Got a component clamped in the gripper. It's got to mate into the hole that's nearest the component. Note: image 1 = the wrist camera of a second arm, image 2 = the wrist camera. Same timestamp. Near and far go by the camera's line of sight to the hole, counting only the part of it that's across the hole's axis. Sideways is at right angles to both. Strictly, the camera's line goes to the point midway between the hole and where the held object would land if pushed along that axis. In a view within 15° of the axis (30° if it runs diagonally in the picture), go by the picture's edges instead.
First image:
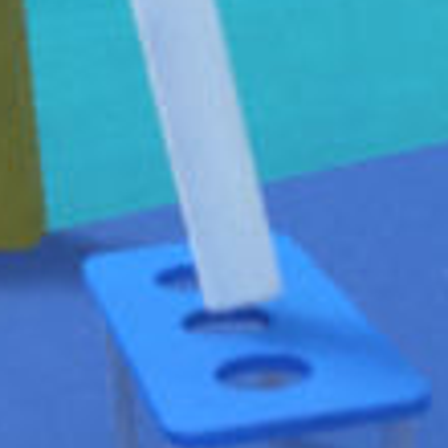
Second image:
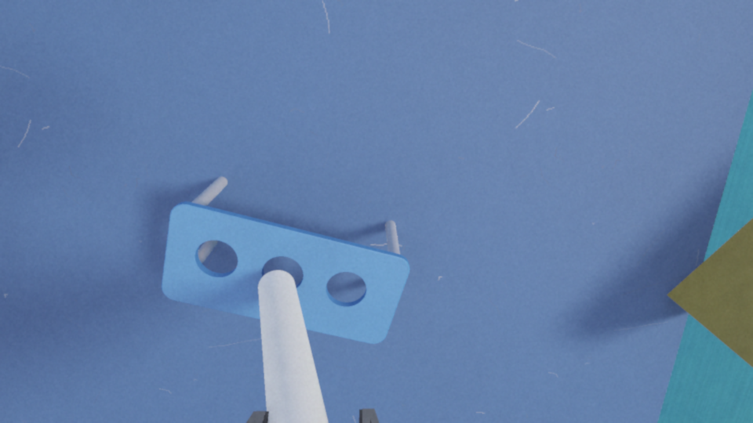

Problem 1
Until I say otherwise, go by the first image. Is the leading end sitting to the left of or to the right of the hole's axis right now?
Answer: Right
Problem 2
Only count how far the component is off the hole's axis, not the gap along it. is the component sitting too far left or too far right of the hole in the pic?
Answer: too far right
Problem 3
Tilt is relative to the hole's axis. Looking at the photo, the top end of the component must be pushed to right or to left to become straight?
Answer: right
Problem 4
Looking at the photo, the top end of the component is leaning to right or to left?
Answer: left
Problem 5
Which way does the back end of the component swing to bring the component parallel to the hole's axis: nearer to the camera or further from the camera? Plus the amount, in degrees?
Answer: 12 deg nearer
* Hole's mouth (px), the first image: [226, 320]
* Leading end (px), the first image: [245, 302]
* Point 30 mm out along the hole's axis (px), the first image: [216, 156]
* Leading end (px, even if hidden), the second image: [276, 285]
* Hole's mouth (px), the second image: [282, 274]
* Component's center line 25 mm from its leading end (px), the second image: [281, 319]
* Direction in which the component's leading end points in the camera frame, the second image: [-0.28, -0.31, 0.91]
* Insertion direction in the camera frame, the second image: [-0.02, -0.37, 0.93]
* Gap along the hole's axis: 3.2 mm
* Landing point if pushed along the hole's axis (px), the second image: [278, 281]
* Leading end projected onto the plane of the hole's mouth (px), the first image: [246, 319]
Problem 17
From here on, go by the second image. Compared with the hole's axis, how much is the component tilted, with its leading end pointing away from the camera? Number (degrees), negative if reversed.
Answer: 9
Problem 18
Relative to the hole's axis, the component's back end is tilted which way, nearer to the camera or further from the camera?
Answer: Nearer
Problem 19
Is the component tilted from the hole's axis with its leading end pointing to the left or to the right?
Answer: Left
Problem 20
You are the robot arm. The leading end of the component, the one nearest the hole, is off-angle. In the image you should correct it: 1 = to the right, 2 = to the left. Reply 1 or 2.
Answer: 1
